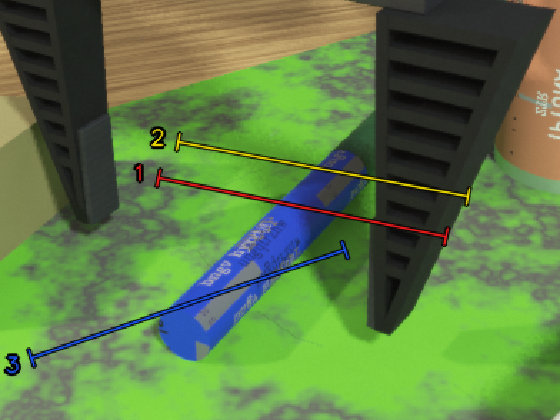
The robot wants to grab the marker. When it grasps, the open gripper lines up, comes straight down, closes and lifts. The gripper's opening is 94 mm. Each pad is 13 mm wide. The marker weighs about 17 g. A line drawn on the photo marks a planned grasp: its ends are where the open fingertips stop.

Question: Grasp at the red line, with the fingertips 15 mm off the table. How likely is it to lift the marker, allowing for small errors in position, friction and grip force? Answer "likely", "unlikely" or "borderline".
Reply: unlikely
